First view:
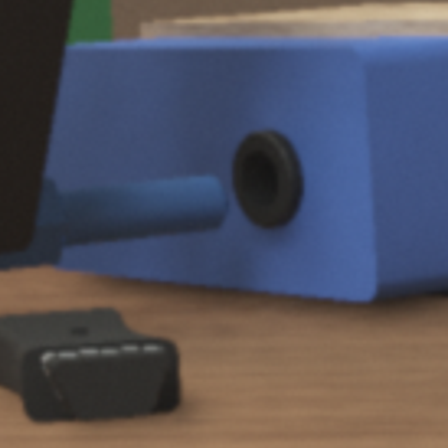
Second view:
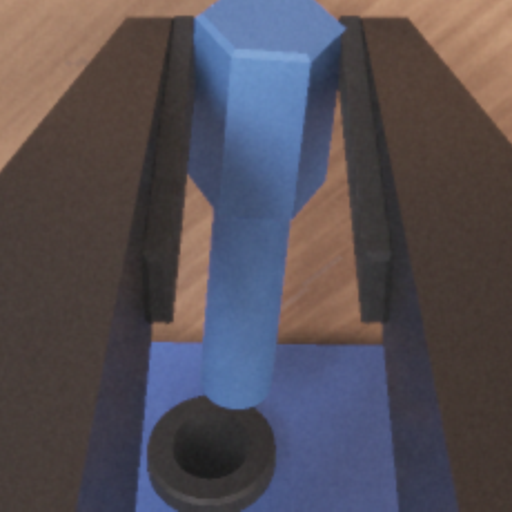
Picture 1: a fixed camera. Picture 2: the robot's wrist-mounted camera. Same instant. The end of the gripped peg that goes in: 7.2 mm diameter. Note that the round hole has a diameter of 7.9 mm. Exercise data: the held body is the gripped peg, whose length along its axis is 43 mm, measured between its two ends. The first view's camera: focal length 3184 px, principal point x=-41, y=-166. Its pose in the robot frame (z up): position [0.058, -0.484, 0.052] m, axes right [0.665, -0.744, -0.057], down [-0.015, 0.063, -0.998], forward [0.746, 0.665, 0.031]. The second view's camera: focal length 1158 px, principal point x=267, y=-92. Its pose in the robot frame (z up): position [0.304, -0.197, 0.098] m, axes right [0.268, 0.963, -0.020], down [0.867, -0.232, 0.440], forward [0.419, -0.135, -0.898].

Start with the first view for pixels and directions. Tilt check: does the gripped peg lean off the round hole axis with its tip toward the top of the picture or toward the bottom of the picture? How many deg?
1 degree down
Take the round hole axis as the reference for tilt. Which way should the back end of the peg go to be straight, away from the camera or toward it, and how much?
Toward the camera, 5 degrees.
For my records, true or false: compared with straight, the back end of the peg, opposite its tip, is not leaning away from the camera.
False
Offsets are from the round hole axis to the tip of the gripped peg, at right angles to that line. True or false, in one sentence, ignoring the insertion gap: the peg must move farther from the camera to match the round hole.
False, it must not move farther from the camera.
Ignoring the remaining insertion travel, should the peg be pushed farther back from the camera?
No.
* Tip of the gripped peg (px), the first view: x=217, y=202
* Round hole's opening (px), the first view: x=259, y=180
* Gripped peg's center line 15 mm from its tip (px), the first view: x=120, y=212
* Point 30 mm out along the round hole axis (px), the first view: x=73, y=201
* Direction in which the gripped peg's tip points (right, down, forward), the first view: [0.88, -0.04, 0.47]
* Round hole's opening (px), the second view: x=211, y=444
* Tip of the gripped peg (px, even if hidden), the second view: x=235, y=386
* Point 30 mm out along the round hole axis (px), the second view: x=204, y=209
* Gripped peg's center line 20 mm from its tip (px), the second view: x=250, y=231
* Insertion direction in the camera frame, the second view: [0.00, 0.90, 0.44]
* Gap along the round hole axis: 5.3 mm
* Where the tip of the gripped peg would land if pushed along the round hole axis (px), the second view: x=235, y=423
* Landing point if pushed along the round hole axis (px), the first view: x=249, y=198
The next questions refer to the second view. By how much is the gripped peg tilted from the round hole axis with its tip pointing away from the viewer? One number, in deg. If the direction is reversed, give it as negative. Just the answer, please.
0
